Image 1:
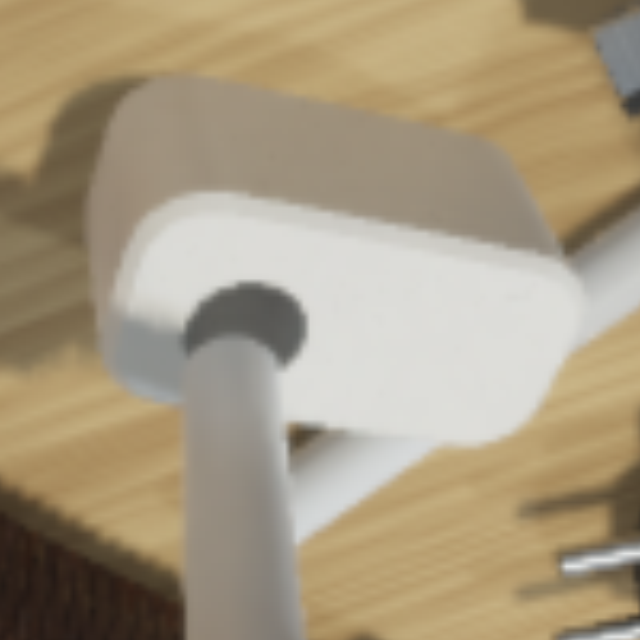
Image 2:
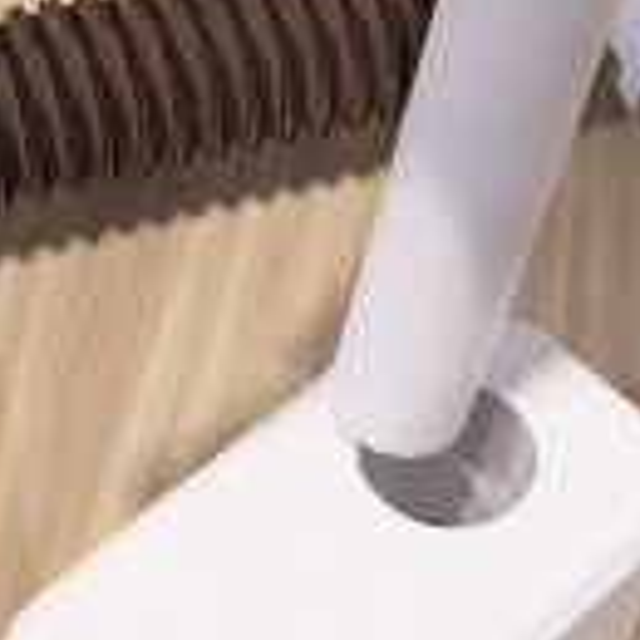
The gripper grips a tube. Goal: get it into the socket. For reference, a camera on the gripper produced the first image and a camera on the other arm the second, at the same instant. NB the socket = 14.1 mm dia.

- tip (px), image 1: (231, 377)
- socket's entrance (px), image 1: (245, 334)
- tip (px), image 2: (397, 400)
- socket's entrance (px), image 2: (447, 451)
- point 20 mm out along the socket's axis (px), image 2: (478, 285)
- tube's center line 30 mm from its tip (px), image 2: (491, 117)
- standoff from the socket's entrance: 0.9 mm
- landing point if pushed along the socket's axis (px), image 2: (396, 407)
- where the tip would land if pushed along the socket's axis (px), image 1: (230, 372)
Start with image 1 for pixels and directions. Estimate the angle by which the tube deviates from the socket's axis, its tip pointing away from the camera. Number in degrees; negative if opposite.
5.8
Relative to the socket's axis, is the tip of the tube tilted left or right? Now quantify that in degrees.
right, 5.5°
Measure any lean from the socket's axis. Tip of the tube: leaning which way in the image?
Right
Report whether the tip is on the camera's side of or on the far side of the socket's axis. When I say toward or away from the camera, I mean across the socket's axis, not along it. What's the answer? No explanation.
far side
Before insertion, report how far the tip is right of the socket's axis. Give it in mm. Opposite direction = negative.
-2.7
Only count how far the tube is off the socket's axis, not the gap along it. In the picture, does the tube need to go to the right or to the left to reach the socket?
It needs to go to the right.
